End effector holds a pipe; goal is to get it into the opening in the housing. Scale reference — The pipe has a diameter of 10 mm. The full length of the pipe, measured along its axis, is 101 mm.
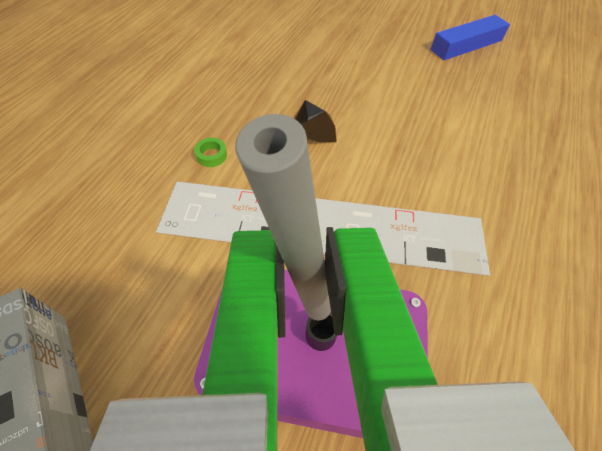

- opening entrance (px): (323, 325)
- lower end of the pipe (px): (318, 307)
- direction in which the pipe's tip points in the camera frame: [0.11, 0.42, 0.90]
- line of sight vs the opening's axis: 19°
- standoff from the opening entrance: 10.1 mm
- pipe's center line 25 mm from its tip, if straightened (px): (323, 279)
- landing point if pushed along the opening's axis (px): (316, 316)
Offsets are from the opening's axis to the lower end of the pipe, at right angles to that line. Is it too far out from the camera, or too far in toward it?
Too far out from the camera, 3.3 mm.
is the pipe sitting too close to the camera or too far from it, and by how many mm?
too far from the camera, 3.3 mm
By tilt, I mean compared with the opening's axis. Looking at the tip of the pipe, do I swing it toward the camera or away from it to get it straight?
Toward
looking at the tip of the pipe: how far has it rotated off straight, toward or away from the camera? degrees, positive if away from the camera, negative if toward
+10°
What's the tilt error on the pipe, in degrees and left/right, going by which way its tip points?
6° right
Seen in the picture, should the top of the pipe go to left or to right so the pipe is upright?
right
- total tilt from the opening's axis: 11°
